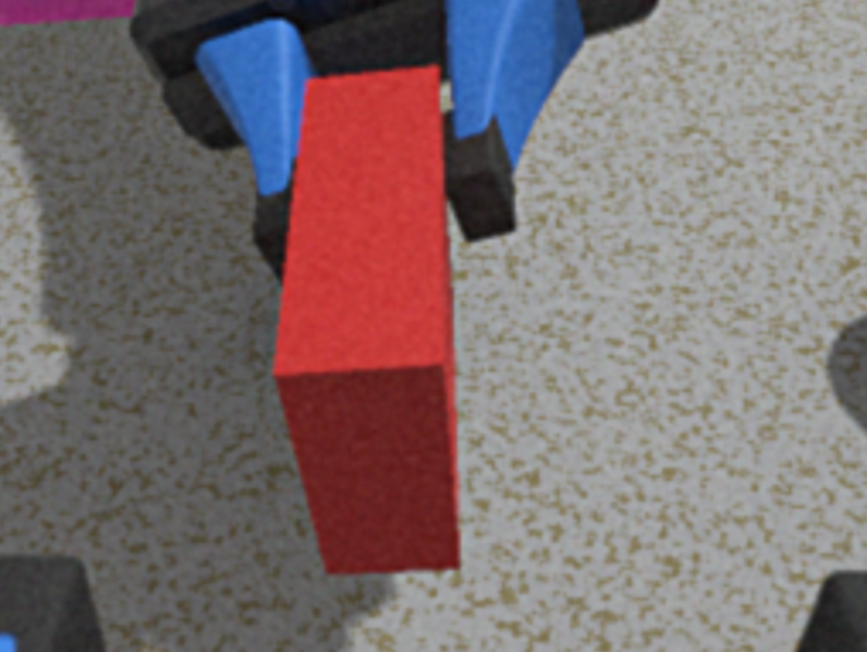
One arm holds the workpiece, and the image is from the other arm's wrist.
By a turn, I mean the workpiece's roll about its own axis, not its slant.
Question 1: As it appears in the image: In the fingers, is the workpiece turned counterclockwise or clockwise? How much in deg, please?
14 deg clockwise

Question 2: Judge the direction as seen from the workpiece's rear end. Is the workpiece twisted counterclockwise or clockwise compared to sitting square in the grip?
counterclockwise
